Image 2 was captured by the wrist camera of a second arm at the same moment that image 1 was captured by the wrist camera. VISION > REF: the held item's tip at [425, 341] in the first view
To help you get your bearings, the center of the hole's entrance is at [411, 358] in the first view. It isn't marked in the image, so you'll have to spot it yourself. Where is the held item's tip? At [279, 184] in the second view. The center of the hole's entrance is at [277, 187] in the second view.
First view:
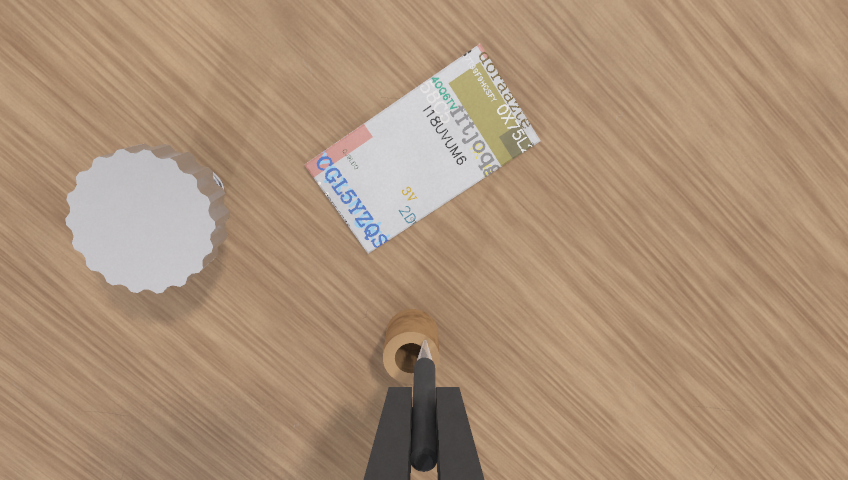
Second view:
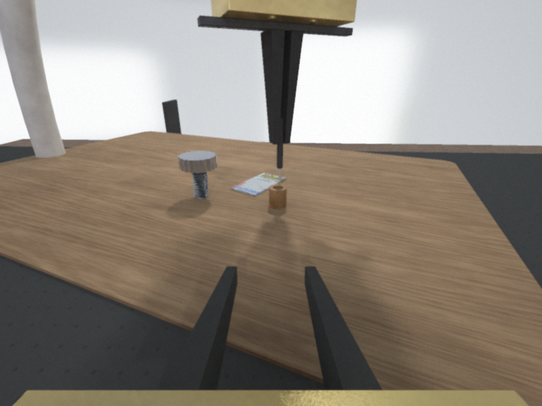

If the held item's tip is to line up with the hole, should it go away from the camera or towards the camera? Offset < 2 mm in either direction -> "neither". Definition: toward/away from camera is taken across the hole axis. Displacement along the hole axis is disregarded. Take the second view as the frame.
Towards
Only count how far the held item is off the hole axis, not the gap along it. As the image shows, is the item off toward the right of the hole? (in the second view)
Yes
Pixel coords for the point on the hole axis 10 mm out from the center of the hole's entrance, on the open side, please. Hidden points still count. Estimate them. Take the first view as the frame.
[410, 372]
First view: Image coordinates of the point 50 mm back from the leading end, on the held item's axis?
[424, 424]
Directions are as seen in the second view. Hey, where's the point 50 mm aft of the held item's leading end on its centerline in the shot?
[280, 135]
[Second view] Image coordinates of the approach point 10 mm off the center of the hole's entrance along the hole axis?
[278, 178]
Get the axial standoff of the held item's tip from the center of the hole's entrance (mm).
0.2 mm
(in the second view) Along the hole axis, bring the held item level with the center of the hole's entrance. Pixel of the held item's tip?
[279, 184]
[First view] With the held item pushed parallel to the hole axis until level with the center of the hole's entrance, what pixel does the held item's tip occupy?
[425, 341]
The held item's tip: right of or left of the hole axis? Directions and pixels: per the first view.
Right
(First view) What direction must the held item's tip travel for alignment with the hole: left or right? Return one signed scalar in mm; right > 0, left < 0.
-4.3
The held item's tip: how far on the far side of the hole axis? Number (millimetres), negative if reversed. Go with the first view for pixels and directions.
-6.0
